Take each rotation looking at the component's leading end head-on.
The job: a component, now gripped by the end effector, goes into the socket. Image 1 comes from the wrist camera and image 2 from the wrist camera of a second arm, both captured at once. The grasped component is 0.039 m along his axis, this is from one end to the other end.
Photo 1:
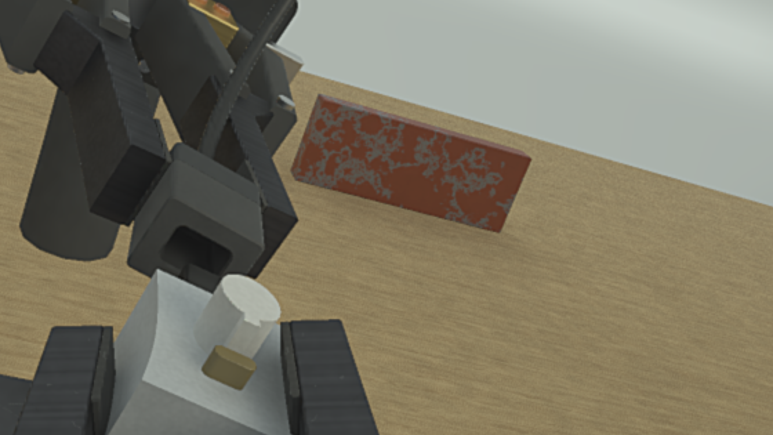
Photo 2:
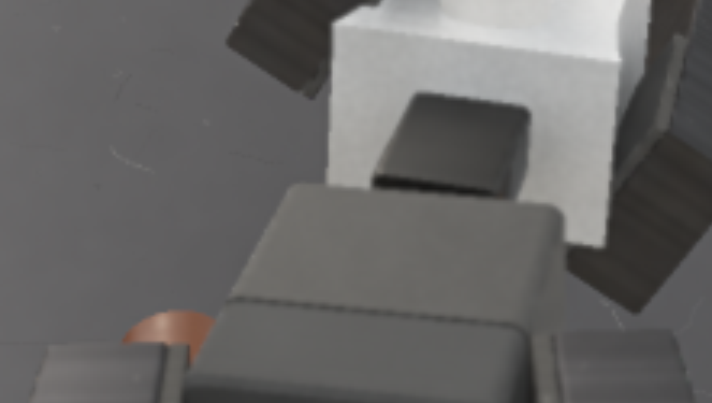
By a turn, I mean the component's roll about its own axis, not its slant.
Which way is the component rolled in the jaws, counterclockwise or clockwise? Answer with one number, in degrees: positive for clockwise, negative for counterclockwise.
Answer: -29
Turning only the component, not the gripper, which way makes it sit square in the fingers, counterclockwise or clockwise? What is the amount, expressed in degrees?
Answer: clockwise, 29°
